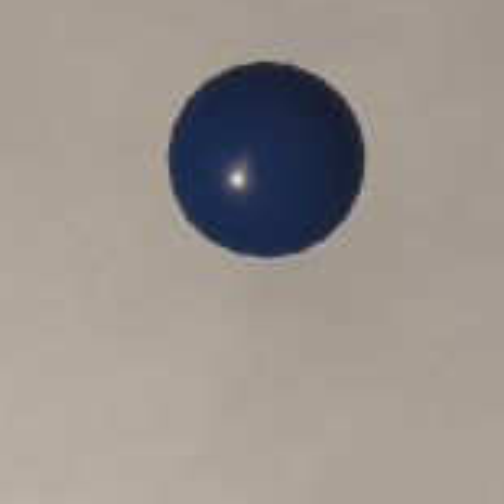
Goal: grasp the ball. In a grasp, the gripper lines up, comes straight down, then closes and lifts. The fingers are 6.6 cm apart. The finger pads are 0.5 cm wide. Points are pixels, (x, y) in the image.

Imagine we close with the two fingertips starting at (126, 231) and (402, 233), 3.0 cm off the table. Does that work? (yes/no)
no
